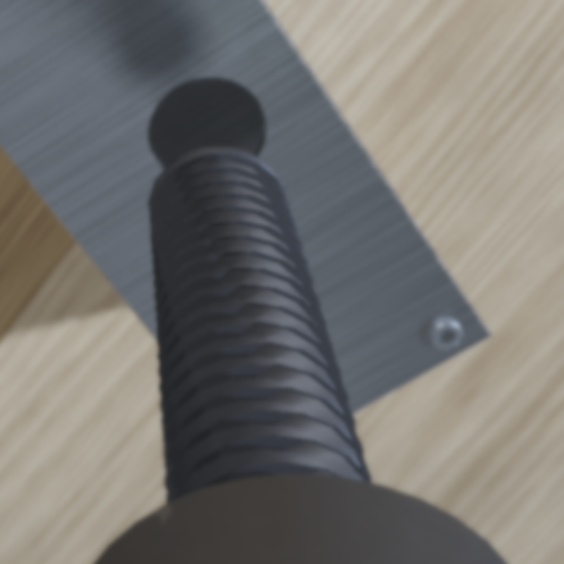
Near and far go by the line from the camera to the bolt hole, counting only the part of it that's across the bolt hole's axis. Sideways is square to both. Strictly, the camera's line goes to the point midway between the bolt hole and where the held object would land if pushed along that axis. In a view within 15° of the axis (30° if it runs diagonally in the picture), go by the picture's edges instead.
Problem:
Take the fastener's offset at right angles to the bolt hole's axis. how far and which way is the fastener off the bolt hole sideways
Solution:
2.0 mm left
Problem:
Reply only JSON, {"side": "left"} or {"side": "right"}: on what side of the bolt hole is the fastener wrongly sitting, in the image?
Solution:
{"side": "left"}
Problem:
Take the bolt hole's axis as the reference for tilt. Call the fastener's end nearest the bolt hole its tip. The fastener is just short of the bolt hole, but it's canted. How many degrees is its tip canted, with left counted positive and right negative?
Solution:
-5°
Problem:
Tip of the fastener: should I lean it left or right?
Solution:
Left.
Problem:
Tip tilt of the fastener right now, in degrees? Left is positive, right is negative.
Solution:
-5°
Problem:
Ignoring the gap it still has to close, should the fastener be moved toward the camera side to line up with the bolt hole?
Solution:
No
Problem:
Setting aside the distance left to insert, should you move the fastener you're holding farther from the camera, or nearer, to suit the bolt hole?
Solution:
Farther
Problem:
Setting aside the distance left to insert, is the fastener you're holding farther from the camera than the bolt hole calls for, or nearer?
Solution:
Nearer
